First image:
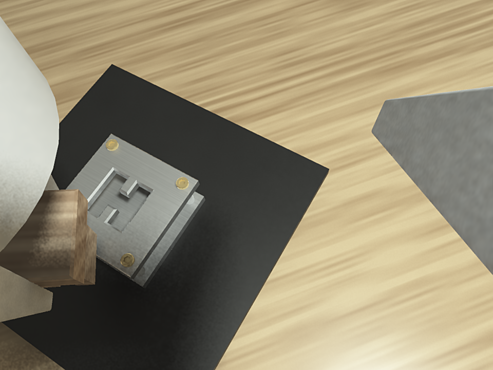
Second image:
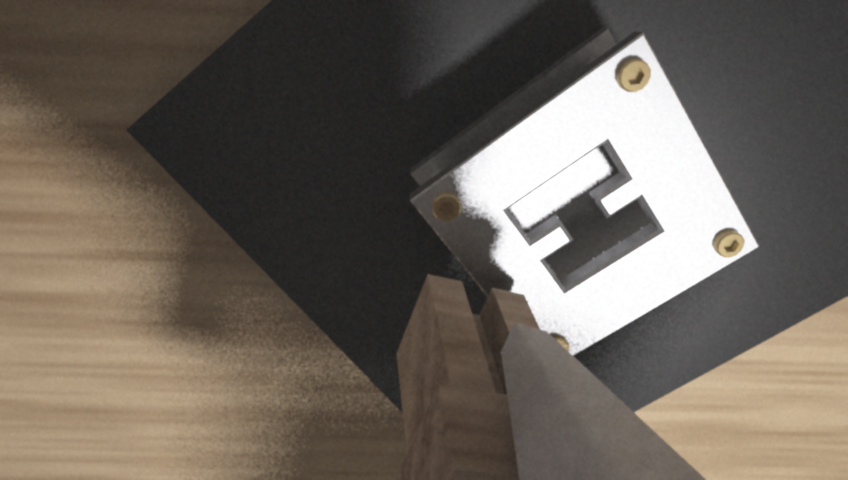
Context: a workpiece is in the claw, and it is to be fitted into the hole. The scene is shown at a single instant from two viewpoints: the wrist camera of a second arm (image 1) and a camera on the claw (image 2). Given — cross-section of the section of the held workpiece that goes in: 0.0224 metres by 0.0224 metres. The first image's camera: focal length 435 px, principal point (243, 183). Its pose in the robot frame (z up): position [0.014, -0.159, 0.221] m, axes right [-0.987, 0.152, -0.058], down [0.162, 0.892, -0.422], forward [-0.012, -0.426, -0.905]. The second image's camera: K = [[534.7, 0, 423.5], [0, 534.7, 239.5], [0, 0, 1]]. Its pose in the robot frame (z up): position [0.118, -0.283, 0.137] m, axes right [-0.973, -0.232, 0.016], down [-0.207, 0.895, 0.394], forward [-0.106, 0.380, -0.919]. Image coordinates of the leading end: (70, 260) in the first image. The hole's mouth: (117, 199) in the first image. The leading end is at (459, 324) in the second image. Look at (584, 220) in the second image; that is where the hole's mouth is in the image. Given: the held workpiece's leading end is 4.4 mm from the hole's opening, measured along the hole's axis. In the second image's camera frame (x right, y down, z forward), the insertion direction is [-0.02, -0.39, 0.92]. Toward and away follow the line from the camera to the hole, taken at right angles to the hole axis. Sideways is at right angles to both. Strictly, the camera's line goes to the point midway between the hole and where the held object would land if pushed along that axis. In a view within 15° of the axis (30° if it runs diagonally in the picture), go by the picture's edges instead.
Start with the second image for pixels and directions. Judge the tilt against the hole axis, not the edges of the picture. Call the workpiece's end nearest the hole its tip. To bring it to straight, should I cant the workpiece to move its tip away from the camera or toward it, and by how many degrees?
Tip away from the camera, 9°
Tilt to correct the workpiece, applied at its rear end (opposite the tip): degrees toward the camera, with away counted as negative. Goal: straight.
9°
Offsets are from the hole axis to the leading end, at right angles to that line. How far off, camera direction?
10.5 mm too far from the camera.
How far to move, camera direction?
10.5 mm toward the camera.
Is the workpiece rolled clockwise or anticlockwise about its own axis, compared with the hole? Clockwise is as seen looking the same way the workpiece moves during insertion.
anticlockwise
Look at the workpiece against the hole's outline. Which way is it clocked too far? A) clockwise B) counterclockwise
B
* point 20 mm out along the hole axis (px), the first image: (102, 181)
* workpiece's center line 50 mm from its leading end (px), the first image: (27, 234)
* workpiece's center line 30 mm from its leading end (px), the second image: (488, 435)
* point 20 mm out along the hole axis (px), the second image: (617, 261)
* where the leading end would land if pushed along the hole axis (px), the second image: (457, 314)
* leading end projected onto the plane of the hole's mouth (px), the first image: (74, 263)
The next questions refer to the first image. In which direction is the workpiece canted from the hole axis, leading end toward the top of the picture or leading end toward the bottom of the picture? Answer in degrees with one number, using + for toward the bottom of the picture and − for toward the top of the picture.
-5
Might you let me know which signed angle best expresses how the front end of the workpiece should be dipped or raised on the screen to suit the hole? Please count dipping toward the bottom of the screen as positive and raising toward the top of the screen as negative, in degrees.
+5°
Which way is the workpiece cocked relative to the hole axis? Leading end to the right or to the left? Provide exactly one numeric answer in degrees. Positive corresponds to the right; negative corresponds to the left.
-8
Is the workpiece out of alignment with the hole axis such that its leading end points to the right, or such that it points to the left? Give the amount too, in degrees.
left, 8 degrees
